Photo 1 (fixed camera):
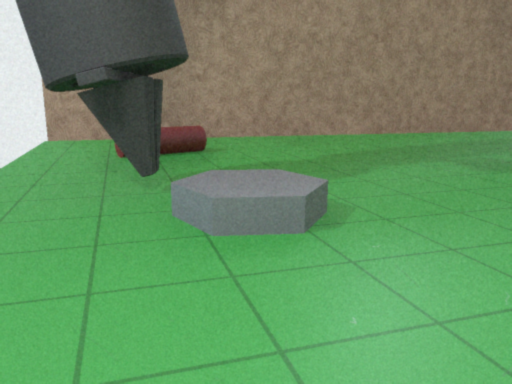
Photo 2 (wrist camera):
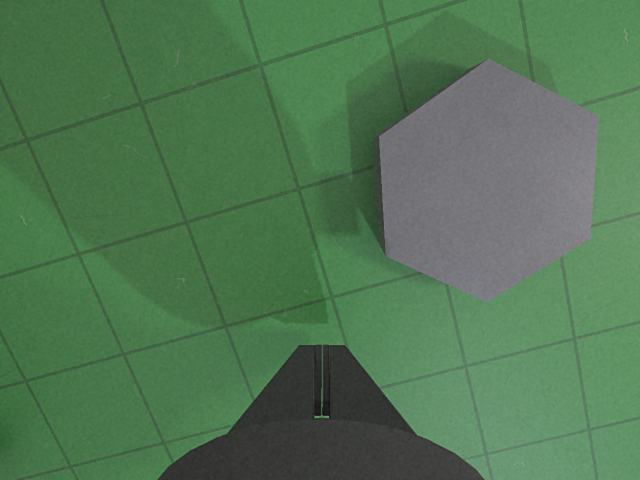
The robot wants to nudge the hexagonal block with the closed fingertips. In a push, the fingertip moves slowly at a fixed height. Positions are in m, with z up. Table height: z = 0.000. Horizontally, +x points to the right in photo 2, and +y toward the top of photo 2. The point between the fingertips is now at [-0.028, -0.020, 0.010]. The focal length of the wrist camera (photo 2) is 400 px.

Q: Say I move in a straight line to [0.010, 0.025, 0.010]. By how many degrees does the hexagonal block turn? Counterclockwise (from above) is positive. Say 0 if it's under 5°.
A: 0

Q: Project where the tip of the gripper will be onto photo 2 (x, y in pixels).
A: [431, 235]

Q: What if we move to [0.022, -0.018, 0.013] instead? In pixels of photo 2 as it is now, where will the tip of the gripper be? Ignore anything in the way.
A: [459, 351]

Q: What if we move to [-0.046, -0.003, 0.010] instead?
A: [272, 310]
